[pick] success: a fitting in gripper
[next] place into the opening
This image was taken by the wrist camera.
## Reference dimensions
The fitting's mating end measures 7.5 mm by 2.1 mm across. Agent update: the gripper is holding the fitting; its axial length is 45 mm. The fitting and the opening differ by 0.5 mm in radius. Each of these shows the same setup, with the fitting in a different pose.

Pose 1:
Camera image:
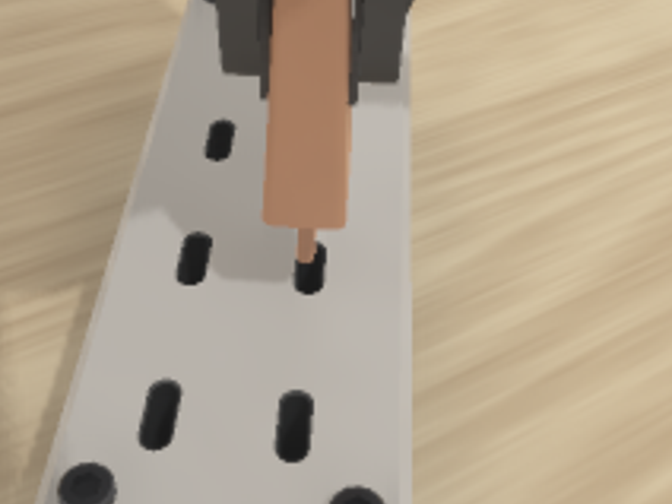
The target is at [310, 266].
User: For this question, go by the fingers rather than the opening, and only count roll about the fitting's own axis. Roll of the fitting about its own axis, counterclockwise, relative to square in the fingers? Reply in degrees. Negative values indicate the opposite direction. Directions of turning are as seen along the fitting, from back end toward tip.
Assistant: 0
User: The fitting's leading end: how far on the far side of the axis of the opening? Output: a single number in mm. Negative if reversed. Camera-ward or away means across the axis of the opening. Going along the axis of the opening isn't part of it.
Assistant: 0.0
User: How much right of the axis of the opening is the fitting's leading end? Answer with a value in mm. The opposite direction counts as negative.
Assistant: -0.5

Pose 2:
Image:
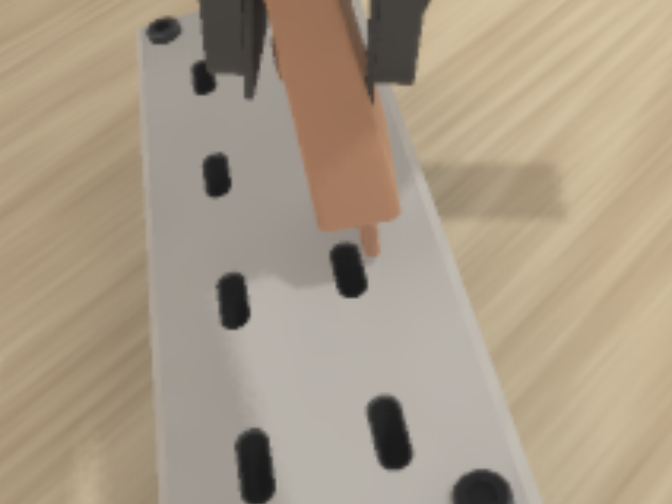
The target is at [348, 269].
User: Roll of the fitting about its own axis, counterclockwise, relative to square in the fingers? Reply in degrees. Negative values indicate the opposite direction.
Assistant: 7
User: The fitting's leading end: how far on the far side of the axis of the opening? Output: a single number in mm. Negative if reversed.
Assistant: 2.4
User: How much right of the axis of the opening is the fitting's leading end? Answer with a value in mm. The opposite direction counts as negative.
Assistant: 3.7

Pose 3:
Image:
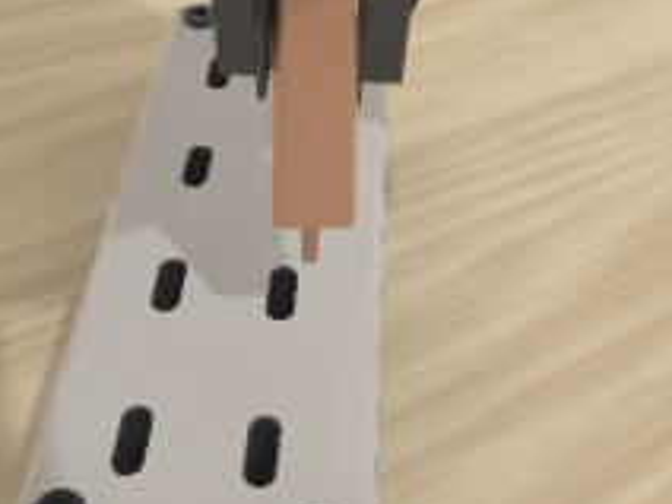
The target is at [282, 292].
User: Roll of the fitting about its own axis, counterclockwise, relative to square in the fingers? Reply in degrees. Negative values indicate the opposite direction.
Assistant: 6
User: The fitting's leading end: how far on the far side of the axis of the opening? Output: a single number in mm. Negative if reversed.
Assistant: -0.1
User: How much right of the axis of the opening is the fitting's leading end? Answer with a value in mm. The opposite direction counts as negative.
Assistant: 3.2

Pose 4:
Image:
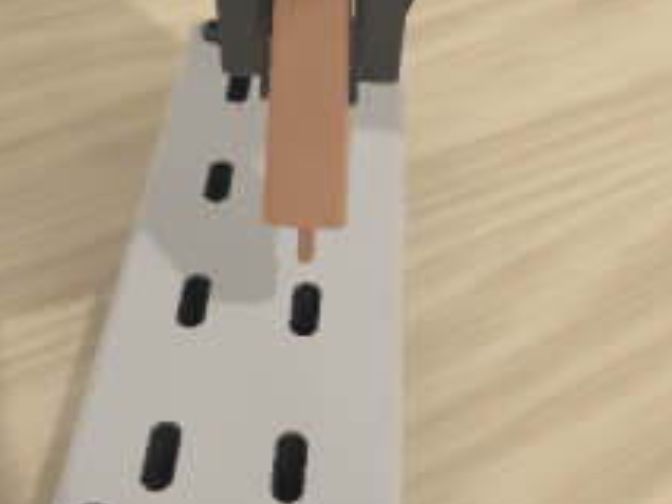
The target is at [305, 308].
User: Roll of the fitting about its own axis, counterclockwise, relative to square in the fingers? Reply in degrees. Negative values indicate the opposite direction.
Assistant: 0
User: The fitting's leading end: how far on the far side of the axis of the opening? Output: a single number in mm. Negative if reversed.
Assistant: 0.0
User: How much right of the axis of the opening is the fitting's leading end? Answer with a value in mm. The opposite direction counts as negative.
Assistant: 0.0

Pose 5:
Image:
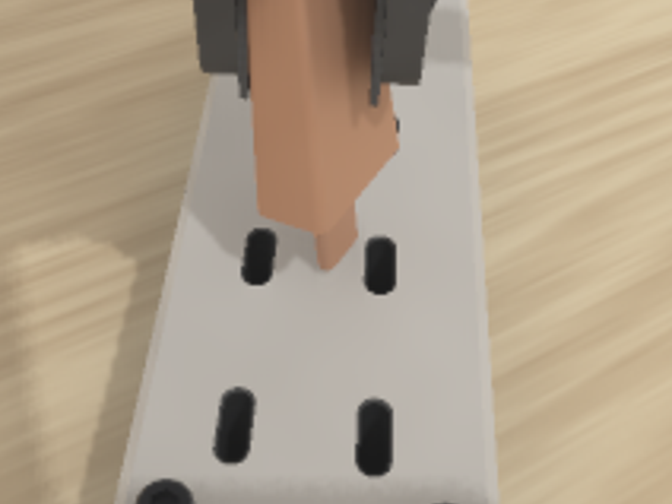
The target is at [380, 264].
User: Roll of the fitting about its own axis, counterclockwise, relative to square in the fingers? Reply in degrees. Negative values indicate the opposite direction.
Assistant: -27
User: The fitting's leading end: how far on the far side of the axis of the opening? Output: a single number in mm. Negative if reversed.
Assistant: 0.7
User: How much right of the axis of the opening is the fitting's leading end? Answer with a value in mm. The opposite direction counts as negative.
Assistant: -5.1

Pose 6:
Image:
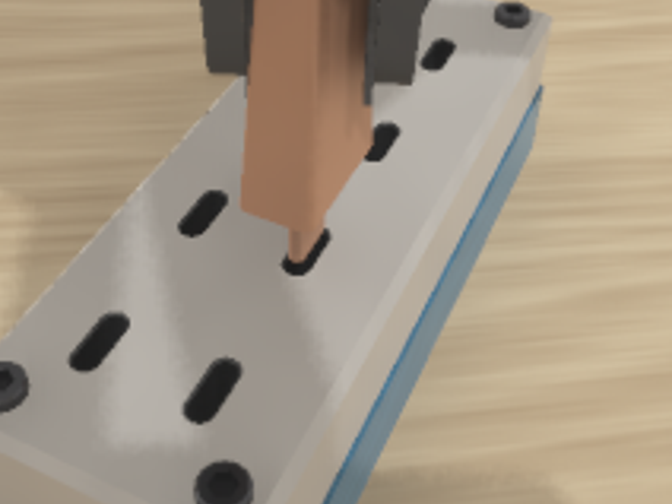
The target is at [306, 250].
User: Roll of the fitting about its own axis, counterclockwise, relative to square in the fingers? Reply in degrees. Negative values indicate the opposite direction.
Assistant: -21
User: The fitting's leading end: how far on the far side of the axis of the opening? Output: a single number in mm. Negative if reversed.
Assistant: -0.2
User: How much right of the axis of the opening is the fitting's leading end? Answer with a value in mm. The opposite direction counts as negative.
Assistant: -0.1

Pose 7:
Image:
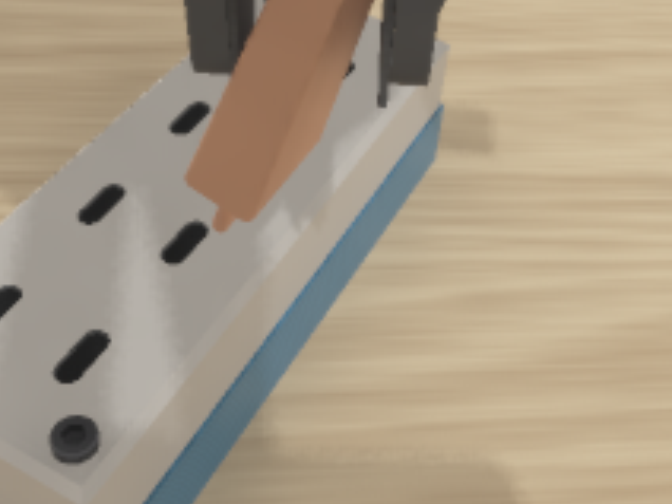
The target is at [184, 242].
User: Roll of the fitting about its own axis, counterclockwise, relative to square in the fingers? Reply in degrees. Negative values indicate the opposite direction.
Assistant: -25
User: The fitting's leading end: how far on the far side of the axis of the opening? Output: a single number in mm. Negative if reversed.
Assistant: -10.5
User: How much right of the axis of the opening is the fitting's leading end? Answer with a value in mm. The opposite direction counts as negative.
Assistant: 6.1

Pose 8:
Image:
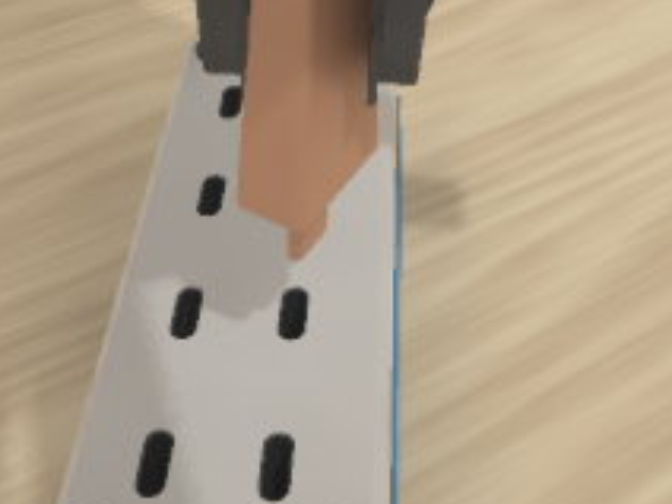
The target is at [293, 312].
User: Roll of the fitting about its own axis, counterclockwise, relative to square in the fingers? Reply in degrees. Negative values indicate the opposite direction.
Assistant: -27
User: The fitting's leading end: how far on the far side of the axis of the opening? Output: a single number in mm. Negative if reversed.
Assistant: -2.9
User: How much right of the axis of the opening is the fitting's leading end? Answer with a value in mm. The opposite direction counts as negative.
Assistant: 2.9
